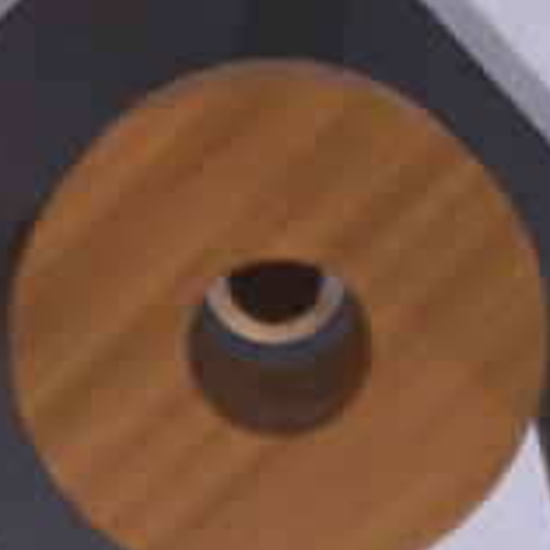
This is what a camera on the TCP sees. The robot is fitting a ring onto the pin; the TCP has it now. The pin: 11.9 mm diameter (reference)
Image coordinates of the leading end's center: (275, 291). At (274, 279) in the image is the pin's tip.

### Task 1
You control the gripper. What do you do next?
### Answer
It's lined up and straight, so slide it straight on.
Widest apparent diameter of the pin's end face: 97 px
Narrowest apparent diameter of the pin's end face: 93 px
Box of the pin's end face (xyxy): [226, 231, 323, 325]
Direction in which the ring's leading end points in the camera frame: [-0.04, -0.04, 1.00]
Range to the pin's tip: 12.1 cm
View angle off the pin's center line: 13°
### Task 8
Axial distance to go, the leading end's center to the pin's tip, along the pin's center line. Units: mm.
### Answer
Unclear when looking along the axis: probably 0 to 7 mm. A side view would help.
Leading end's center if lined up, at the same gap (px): (275, 290)
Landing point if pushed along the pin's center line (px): (274, 279)
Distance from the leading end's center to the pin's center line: 0.0 mm
